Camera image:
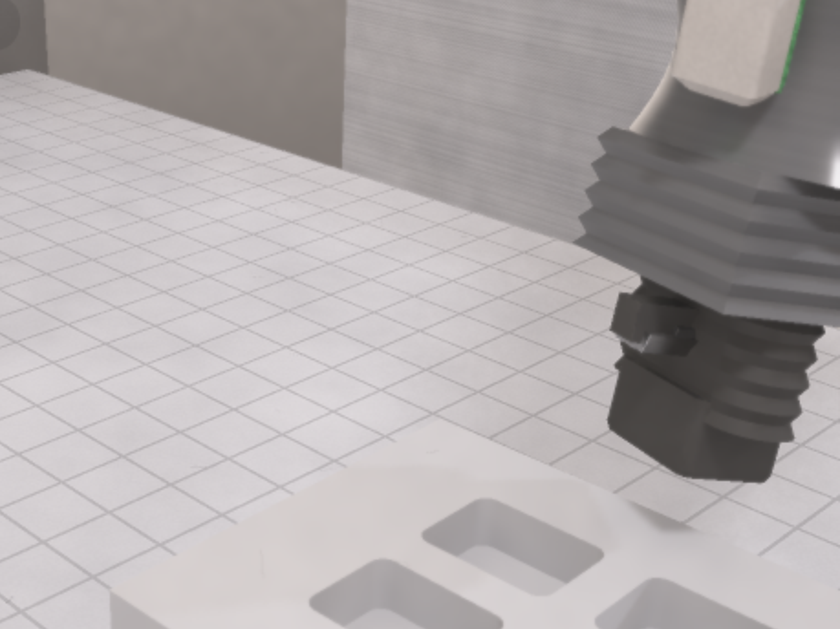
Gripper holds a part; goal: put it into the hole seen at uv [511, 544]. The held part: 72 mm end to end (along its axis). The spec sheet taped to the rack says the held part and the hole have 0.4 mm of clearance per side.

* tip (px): x=684, y=454
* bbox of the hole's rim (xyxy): [414, 494, 611, 600]
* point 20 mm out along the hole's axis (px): x=522, y=428
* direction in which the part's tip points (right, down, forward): [-0.18, 0.95, 0.24]
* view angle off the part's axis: 75 degrees
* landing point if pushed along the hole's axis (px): x=676, y=512

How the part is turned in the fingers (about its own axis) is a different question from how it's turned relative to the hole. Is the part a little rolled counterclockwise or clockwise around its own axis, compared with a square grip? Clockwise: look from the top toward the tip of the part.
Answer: clockwise

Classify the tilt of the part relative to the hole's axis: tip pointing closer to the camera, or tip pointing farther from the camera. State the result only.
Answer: closer

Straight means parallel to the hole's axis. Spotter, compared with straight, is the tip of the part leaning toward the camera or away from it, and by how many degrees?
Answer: Toward the camera, 12°

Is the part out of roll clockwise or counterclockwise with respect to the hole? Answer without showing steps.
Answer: clockwise

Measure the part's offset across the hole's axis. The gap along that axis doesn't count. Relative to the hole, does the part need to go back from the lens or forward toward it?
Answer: Forward toward the lens, 16.3 mm.

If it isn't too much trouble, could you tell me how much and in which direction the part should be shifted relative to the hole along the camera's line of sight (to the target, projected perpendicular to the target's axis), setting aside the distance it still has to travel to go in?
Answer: 16.3 mm toward the camera
